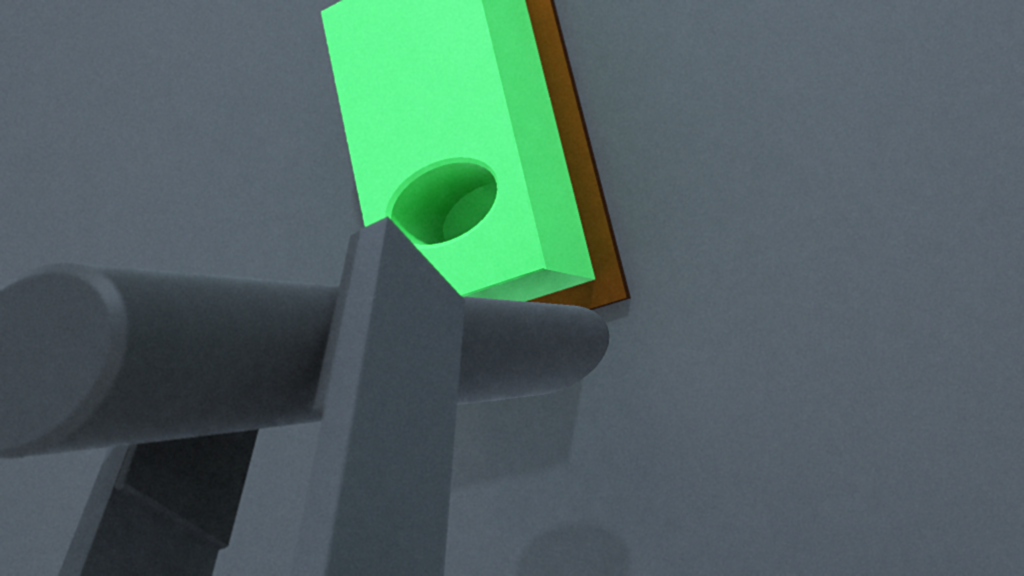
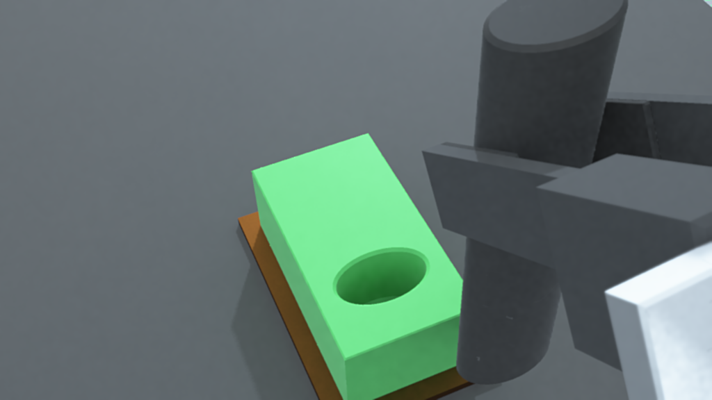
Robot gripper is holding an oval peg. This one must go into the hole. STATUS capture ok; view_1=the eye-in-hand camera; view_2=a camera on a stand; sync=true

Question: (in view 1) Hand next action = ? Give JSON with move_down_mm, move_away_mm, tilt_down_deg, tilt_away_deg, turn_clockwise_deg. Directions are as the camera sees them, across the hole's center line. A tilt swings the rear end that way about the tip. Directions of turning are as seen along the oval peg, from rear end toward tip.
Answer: {"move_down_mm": -27.8, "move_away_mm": 34.1, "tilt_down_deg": -1, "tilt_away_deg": -1, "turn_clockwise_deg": 4}
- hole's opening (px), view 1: (440, 203)
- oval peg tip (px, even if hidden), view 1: (549, 350)
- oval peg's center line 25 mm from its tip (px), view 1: (491, 352)
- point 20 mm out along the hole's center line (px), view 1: (390, 189)
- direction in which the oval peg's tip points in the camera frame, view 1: [0.47, 0.05, 0.88]
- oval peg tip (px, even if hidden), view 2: (503, 353)
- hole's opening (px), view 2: (381, 275)
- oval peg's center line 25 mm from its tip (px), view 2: (510, 302)
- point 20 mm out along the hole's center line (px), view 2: (381, 233)
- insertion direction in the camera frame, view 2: [0.03, 0.66, 0.75]
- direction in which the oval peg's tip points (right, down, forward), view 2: [0.05, 0.65, 0.76]
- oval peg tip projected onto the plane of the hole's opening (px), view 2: (502, 356)
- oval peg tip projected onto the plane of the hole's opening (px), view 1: (553, 350)

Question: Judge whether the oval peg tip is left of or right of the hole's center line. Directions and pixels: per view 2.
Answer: right
